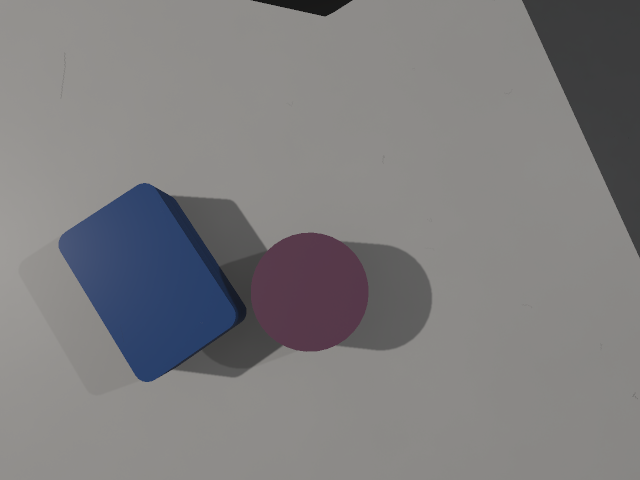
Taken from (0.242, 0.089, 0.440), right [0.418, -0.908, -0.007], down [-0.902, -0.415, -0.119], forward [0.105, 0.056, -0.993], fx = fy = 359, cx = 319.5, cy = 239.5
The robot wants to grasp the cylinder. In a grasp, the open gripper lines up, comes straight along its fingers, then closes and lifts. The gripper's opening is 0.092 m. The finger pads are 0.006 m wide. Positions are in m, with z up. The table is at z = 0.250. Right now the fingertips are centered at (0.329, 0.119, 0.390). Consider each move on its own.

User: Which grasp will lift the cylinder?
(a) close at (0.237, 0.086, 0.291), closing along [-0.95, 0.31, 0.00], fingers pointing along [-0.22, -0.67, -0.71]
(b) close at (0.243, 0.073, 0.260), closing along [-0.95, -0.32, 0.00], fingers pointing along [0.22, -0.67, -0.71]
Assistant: (b)

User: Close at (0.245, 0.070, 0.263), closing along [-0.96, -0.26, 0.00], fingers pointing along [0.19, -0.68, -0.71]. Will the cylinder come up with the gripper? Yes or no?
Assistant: Yes

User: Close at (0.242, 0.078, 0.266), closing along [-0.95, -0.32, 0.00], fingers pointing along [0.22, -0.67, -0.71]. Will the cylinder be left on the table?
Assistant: No

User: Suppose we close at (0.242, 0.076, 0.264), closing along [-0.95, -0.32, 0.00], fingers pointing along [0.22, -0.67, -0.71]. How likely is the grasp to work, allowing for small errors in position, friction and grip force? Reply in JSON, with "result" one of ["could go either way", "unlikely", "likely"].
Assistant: {"result": "likely"}

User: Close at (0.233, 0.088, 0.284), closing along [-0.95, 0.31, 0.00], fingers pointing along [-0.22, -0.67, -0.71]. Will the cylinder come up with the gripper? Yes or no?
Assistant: No

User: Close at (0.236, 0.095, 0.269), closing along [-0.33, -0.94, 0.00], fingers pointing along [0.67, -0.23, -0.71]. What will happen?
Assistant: It's held firmly, and lifts cleanly.

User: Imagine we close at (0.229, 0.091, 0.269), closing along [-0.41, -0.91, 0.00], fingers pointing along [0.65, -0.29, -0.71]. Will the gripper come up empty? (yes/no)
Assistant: no
